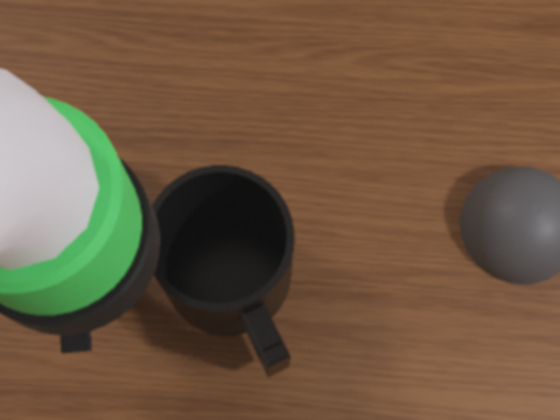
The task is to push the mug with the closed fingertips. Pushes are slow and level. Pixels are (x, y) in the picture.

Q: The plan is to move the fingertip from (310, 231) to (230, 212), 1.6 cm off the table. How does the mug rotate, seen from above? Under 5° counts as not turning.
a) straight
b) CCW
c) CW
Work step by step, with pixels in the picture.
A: In the picture, it goes mostly left.
The center of mass is at (230, 269). Projected to the push's height, it's at (231, 277).
The push's line passes above the center of mass.
Pushing left, above the center of mass, turns it counterclockwise.
Answer: b
